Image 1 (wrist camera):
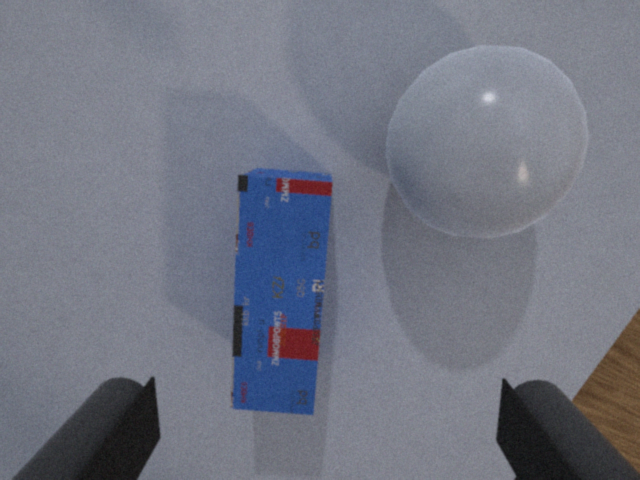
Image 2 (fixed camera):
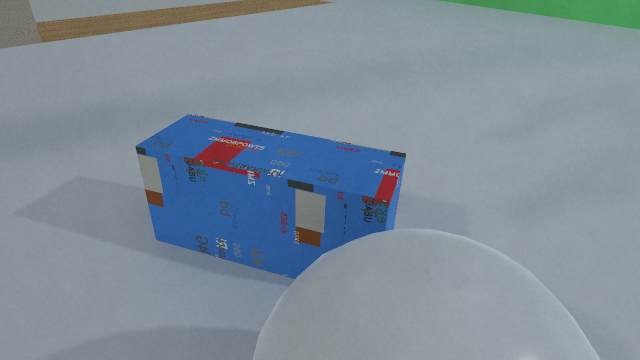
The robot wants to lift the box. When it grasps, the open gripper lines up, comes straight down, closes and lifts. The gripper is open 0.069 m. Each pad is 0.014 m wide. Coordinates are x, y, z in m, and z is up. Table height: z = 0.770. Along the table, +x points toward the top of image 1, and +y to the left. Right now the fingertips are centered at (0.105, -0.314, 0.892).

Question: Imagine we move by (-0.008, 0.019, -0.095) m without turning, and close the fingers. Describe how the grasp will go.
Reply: It's held firmly, and lifts cleanly.

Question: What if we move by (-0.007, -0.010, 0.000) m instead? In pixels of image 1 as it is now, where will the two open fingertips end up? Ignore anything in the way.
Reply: (210, 438) and (546, 440)

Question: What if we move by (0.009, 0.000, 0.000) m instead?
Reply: (154, 369) and (502, 371)

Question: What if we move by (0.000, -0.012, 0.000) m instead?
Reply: (216, 408) and (559, 410)
